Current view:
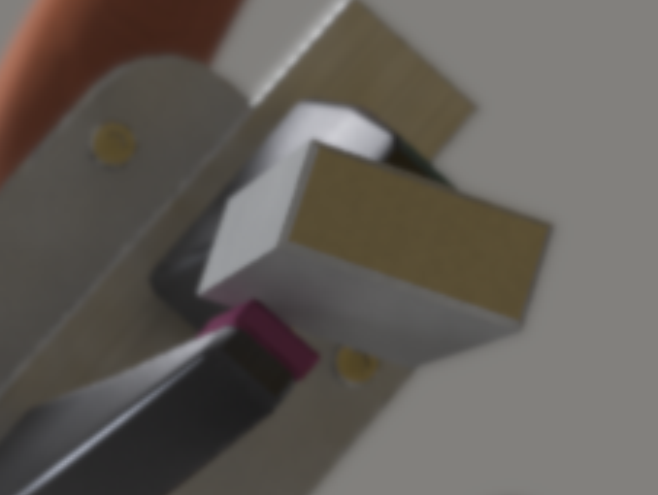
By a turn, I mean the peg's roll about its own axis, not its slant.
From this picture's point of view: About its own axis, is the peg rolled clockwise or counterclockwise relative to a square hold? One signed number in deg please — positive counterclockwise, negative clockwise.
23
